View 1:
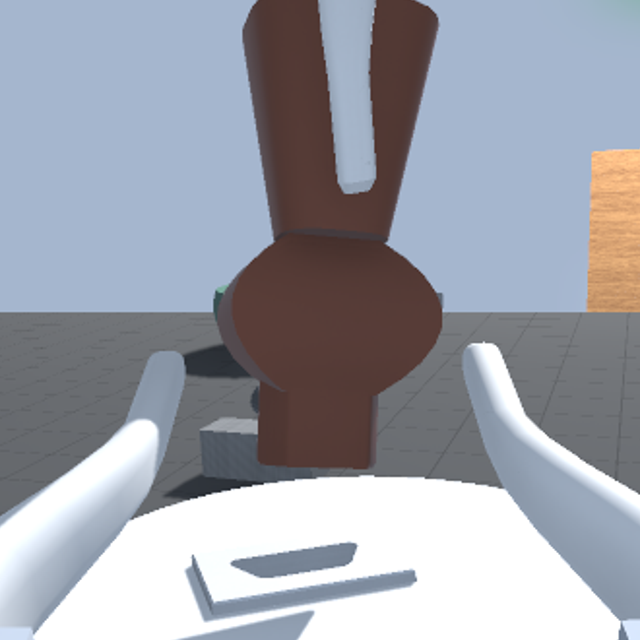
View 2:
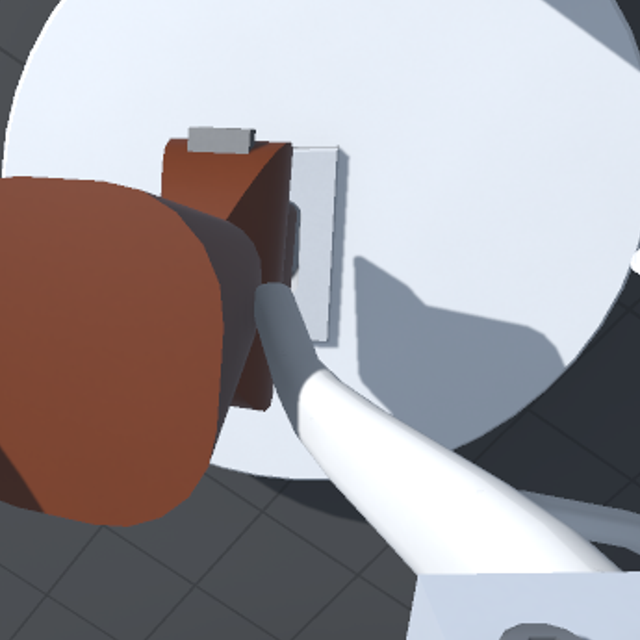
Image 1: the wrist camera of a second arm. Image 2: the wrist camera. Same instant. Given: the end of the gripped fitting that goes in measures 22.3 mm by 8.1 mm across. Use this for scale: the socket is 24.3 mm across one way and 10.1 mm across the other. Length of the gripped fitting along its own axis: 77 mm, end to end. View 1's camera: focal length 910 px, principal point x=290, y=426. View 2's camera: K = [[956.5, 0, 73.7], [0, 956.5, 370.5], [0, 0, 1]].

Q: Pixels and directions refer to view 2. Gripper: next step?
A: Swing the gripped fitting's tail end 14° right and 8° farther from the camera, pivoting on its tip. Shift the gripped fitting 5 mm farther from the camera. Then guide it straight in.
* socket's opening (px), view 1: x=299, y=561
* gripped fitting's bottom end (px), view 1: x=321, y=467
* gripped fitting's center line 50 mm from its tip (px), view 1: x=332, y=185
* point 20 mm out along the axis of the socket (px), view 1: x=293, y=456
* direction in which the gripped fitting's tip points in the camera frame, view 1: [-0.04, 1.00, 0.00]
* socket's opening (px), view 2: x=271, y=249
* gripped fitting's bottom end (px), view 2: x=270, y=251
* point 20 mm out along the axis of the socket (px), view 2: x=268, y=284
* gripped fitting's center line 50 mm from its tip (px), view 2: x=161, y=304
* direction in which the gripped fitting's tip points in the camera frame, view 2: [0.44, -0.24, 0.87]
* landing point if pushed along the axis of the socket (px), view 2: x=272, y=223
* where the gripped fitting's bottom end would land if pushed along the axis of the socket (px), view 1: x=325, y=557
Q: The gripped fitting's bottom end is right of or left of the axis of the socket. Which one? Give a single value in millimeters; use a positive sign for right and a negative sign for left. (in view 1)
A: 5
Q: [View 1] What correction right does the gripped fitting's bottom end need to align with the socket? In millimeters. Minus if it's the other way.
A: -5
